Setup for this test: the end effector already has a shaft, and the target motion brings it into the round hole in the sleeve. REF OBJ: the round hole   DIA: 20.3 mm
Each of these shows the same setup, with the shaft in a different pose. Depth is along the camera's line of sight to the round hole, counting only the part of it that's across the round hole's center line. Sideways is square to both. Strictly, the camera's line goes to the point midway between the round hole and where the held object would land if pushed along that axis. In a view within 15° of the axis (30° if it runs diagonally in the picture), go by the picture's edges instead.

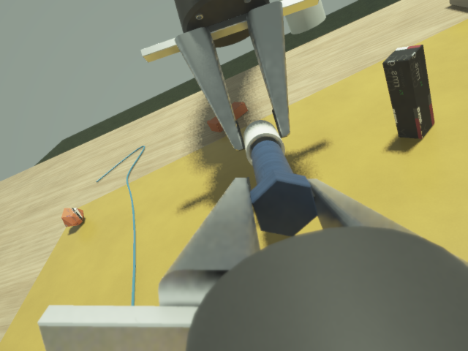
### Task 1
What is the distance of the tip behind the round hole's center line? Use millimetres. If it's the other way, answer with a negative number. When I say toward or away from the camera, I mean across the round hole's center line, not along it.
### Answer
0
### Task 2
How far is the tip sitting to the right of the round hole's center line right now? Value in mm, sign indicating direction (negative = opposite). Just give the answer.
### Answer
0
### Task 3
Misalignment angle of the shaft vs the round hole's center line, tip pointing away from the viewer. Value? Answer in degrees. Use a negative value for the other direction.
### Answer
0
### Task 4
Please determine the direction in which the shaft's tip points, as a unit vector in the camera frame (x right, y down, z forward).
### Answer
[-0.01, -0.38, 0.92]

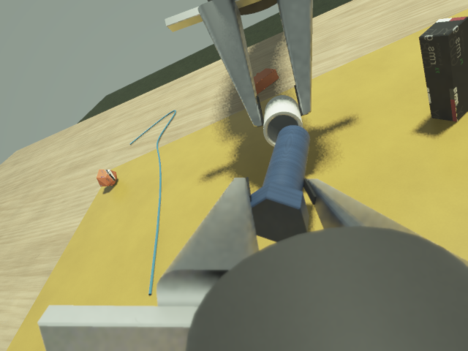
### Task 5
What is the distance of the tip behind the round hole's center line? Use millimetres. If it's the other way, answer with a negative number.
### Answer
1
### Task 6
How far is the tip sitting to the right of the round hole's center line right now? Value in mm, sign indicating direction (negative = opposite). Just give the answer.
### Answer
6
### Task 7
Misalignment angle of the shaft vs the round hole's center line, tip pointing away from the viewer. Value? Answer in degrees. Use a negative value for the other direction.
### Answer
-7
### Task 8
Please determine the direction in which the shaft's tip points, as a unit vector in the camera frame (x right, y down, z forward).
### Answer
[0.27, -0.61, 0.75]
